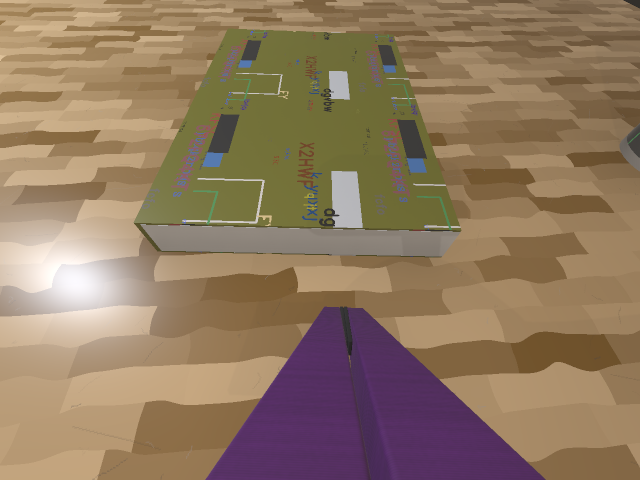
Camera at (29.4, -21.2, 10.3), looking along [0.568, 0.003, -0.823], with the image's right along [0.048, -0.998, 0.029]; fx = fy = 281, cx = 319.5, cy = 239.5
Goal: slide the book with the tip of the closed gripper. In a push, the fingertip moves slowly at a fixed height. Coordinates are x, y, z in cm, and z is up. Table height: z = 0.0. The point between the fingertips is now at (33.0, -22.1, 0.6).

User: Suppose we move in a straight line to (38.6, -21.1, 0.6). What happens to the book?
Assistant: It slides along with almost no turn.
